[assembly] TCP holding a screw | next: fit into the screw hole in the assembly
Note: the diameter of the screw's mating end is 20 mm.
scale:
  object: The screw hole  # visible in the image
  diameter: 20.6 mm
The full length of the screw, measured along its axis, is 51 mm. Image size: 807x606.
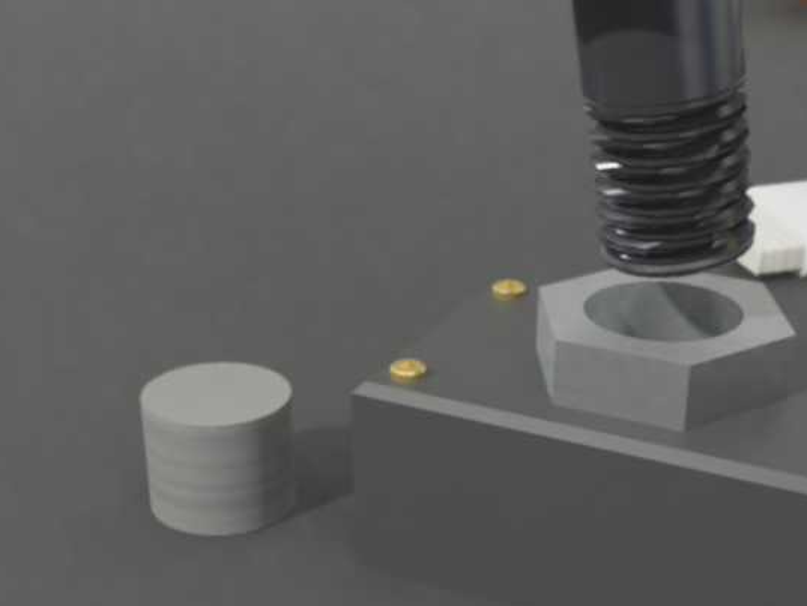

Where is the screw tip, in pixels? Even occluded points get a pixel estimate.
[677, 249]
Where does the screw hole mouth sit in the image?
[663, 310]
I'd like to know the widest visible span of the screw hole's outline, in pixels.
160 px
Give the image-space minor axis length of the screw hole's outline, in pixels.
60 px
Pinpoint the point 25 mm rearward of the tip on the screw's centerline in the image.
[660, 50]
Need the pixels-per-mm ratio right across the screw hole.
7.8
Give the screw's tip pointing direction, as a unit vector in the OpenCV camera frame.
[0.16, 0.85, 0.50]
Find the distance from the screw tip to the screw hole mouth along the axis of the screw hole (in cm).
0.82 cm
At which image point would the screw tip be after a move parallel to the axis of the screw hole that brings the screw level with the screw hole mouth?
[672, 310]
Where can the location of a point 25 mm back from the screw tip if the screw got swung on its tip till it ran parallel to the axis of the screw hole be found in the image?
[694, 47]
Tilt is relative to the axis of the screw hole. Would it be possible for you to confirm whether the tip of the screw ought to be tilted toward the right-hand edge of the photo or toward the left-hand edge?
It ought to be tilted toward the left-hand edge.
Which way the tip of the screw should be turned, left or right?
It should be turned to the left.
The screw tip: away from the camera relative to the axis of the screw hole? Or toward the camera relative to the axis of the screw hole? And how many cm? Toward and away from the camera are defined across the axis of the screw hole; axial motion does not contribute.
0.00 cm
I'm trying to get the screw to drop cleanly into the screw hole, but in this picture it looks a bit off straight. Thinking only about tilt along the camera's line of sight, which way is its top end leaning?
Toward the camera
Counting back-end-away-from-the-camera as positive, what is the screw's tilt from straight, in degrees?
-2 degrees
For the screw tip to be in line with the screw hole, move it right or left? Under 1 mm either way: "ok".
Left
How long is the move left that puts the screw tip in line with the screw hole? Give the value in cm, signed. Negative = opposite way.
0.12
